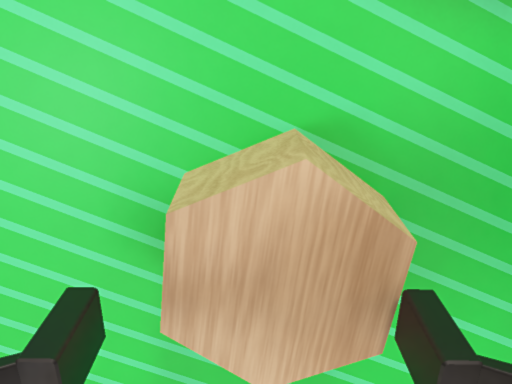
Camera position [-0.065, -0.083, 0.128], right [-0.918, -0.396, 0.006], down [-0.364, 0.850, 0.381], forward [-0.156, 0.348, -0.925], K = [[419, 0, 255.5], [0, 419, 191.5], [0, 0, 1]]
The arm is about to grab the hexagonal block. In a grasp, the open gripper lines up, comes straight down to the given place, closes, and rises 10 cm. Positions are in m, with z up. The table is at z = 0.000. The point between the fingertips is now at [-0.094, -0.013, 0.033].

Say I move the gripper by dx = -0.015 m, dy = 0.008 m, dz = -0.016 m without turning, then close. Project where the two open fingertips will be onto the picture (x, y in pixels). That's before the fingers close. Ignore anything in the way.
[158, 315] and [410, 317]

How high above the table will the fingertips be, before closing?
0.017 m

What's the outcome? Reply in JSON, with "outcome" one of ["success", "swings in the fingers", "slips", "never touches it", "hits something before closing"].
{"outcome": "success"}

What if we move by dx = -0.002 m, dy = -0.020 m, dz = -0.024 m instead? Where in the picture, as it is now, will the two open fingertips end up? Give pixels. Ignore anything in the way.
[153, 217] and [412, 219]

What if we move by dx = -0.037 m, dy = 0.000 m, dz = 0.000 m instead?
[227, 353] and [507, 355]

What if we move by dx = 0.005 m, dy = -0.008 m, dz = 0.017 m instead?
[67, 327] and [421, 329]

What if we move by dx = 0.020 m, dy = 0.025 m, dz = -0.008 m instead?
[26, 337] and [293, 339]
